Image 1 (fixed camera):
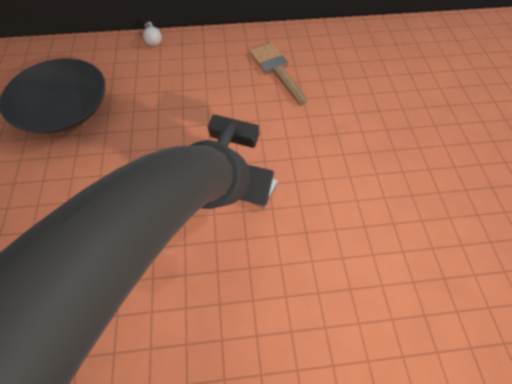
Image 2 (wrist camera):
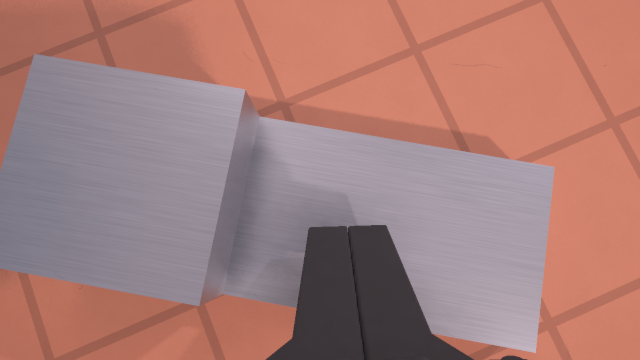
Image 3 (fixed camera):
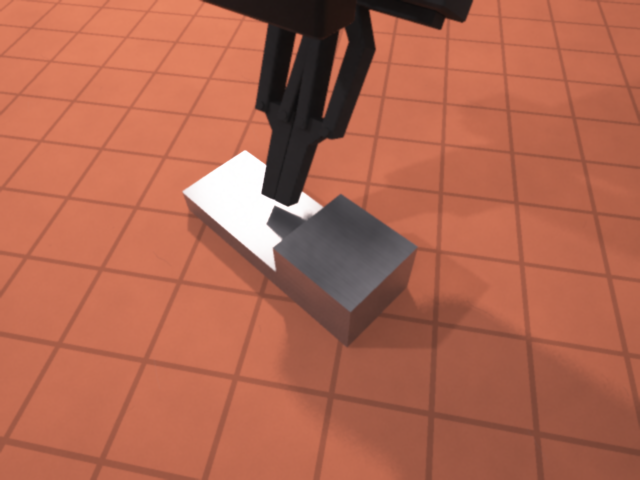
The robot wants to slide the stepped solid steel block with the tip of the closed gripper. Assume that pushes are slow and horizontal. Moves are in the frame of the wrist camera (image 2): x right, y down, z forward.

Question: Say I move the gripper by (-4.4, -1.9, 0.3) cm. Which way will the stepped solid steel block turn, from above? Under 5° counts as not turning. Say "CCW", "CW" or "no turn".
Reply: no turn
